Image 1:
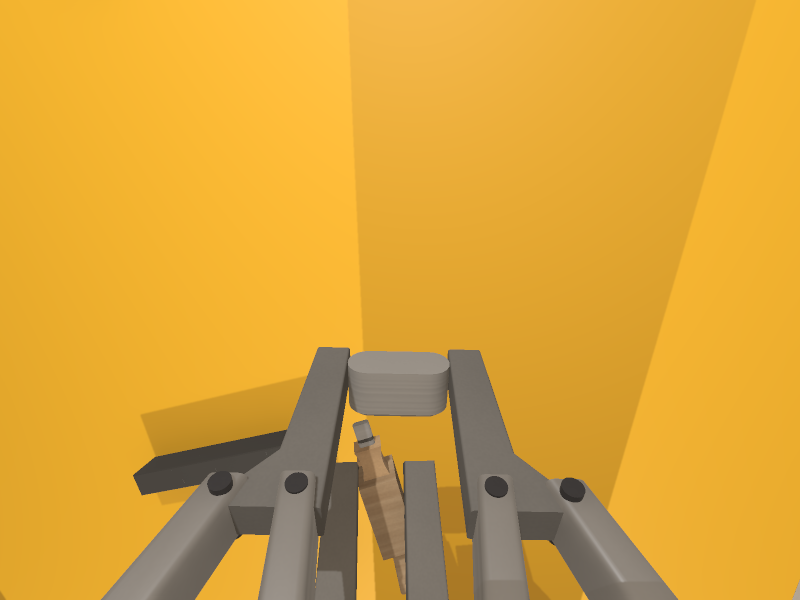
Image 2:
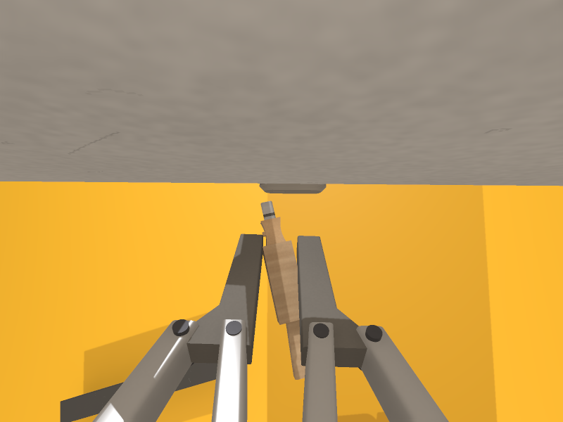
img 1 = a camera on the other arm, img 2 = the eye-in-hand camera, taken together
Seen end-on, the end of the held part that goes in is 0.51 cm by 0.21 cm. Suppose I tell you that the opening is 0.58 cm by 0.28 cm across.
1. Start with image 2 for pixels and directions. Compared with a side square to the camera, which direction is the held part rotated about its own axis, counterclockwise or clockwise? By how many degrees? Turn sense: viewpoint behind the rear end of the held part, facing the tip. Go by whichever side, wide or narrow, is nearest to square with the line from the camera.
Hard to tell from this view: probably between 18° clockwise and 22° counterclockwise. I'd look again from closer, or from another side.
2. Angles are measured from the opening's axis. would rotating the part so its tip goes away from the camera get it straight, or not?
no
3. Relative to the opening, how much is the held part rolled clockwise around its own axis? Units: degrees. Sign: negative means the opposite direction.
9
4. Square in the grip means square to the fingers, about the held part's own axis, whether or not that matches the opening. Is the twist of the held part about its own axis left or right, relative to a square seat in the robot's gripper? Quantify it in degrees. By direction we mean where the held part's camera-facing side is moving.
Right, 5°
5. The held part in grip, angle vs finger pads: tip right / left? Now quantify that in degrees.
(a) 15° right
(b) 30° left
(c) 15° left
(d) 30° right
c
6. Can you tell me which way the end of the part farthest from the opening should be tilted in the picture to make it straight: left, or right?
Left
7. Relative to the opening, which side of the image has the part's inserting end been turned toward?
Left
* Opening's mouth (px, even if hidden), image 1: [377, 407]
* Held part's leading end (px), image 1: [360, 422]
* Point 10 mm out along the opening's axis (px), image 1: [378, 433]
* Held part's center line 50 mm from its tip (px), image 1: [398, 541]
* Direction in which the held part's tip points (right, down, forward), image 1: [-0.23, -0.91, -0.34]
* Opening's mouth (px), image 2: [278, 191]
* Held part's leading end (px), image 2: [266, 202]
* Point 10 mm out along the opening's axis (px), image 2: [278, 214]
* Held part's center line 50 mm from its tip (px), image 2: [293, 320]
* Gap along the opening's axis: 5 mm
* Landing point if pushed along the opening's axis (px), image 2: [266, 191]
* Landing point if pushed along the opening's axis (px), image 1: [359, 409]
